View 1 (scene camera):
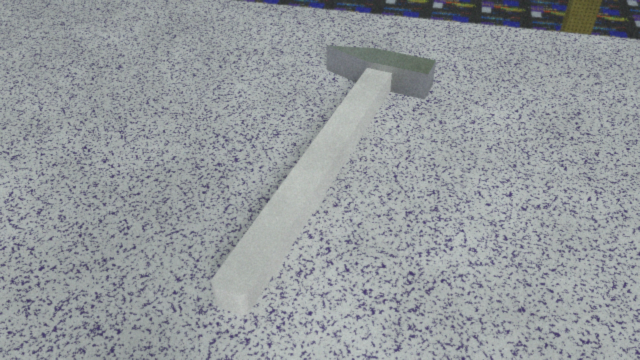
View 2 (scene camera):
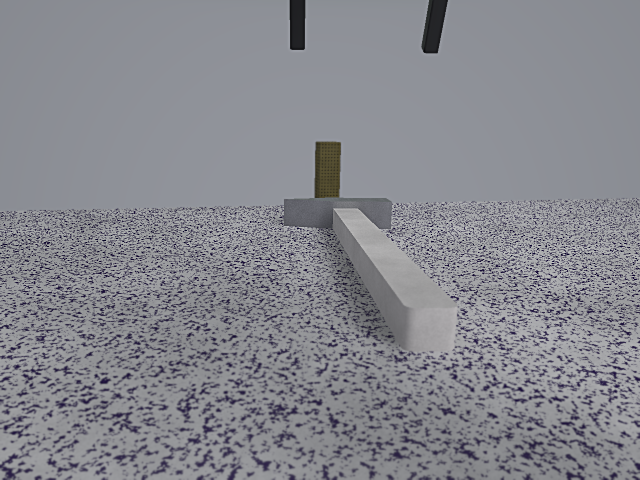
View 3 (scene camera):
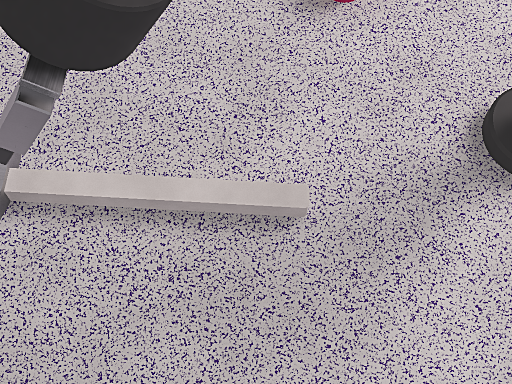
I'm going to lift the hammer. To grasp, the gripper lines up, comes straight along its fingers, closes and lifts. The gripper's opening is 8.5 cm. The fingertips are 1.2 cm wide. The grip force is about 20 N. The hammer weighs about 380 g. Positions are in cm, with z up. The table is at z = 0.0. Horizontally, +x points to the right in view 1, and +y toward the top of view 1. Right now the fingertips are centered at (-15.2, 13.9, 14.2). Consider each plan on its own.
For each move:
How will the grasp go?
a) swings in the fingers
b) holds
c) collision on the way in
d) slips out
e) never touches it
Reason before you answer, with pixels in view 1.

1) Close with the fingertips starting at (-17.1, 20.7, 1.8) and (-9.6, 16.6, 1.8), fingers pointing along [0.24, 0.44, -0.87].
Open fingertips: (336, 55) and (431, 79)
Their height above the table: 1.8 cm
Way in: a finger hits the hammer at (336, 49).
Answer: c

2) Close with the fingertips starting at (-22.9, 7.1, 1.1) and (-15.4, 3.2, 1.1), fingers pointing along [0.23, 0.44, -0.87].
Open fingertips: (255, 162) and (369, 200)
Their height above the table: 1.1 cm
Way in: clear.
The fingers overlap it by 1.1 cm from their tips.
Width at the pads: 2.1 cm
Once gripped, the pads press on it about 5° from head-on.
Weight: about 380 g
Center of mass: (378, 82)
That's more twist than the pads can resist.
Answer: a

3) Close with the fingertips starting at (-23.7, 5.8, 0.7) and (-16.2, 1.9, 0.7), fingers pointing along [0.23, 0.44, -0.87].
Open fingertips: (242, 179) and (357, 219)
Their height above the table: 0.7 cm
Way in: clear.
The fingers overlap it by 1.6 cm from their tips.
Width at the pads: 2.1 cm
Once gripped, the pads press on it head-on.
Weight: about 380 g
Center of mass: (378, 82)
That's more twist than the pads can resist.
Answer: a

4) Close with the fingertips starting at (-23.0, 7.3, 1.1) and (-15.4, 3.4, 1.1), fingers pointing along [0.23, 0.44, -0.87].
Open fingertips: (254, 161) and (367, 199)
Their height above the table: 1.1 cm
Way in: clear.
The fingers overlap it by 1.2 cm from their tips.
Width at the pads: 2.2 cm
Once gripped, the pads press on it head-on.
Weight: about 380 g
Center of mass: (378, 82)
That's more twist than the pads can resist.
Answer: a

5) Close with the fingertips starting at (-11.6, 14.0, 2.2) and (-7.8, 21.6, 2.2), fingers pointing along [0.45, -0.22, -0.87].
Open fingertips: (410, 93) and (443, 45)
Their height above the table: 2.2 cm
Way in: clear.
The fingers overlap it by 0.6 cm from their tips.
Width at the pads: 2.3 cm
Once gripped, the pads press on it head-on.
Weight: about 380 g
Center of mass: (378, 82)
The pads can hold that.
Answer: b
